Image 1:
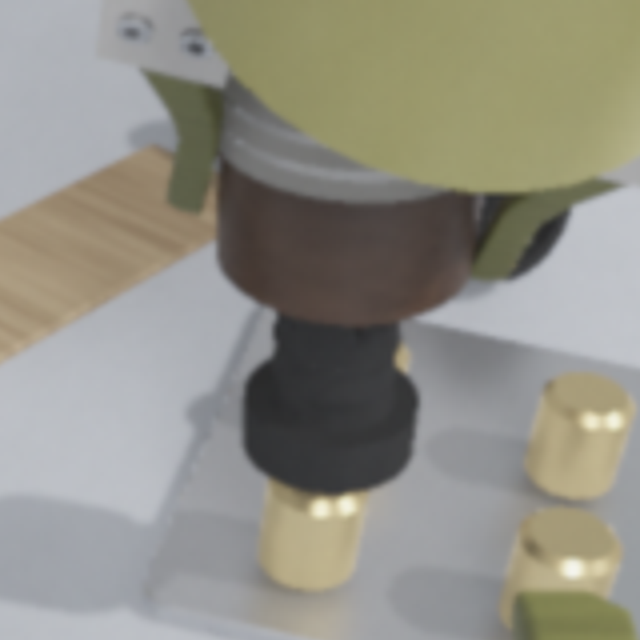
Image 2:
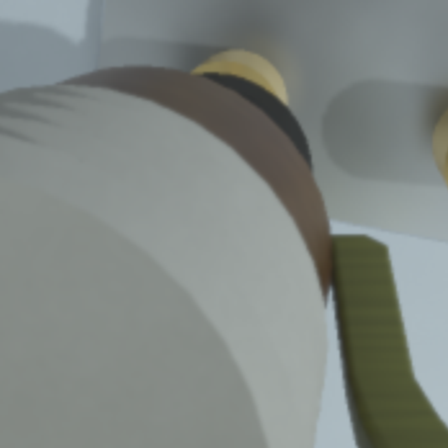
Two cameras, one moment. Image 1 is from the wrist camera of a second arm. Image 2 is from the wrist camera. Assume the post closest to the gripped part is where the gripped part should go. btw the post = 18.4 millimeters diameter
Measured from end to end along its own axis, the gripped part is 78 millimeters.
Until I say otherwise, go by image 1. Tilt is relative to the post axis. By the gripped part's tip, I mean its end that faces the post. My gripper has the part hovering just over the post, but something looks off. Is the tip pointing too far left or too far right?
Too far right.
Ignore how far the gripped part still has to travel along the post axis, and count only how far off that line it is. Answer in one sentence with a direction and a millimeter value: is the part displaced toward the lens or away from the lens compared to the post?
It is displaced 5.6 mm toward the lens.
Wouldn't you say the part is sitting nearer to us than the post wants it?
Yes
